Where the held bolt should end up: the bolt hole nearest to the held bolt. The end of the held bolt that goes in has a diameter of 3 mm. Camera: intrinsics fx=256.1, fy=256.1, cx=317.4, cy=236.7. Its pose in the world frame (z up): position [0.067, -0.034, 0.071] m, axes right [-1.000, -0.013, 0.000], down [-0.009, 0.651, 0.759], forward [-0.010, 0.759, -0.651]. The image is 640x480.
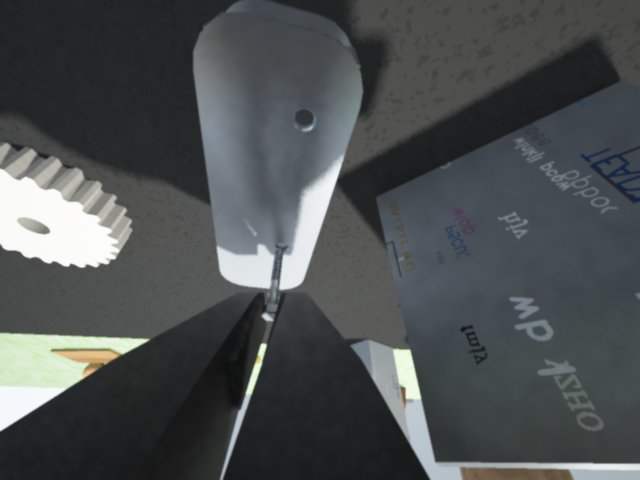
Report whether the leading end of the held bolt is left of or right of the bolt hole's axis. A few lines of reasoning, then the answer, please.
Leading end at (279, 251), bolt hole at (281, 247)
Gap along the axis ≈ 1.4 mm
Pushed straight in, it lands at (279, 247)
Its miss has a component of 2.0 px left
Scale that way ≈ 2.95 px/mm
Offset = 2.0 / 2.95 = 0.7 mm
Final answer: Left
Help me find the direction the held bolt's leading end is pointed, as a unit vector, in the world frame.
[0.01, 0.08, -1.00]
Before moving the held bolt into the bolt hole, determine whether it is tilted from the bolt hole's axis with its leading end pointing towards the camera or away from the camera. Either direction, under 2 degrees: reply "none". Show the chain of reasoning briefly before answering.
Leading end at (279, 251)
20 mm back along its center line: (272, 303)
If it were straight, that would be at (272, 306)
The difference has a component of 2.5 px towards the camera
At about 1.56 px/mm, that's 2.5 / 1.56 = 1.6 mm
Its tail end leans asin(1.6 / 20) = 5° that way, so its leading end points away from the camera
Final answer: Away
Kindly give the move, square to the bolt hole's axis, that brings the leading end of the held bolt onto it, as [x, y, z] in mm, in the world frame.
[-0.7, -0.3, 0.0]
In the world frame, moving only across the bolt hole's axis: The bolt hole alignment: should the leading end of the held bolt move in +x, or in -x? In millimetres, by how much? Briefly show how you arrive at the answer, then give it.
Move right ≈ 0.7 mm, along [-0.99, 0.17, 0.00]
Move away from the camera ≈ -0.4 mm, along [0.17, 0.99, 0.00]
x: 0.7 × -0.99 + -0.4 × 0.17 = -0.8 mm
Final answer: 0.8 mm -x
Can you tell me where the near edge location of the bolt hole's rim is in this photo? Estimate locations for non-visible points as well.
(282, 243)
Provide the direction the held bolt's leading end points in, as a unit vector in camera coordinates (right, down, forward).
[-0.01, -0.70, 0.71]
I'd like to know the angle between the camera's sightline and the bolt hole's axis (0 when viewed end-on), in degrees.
52
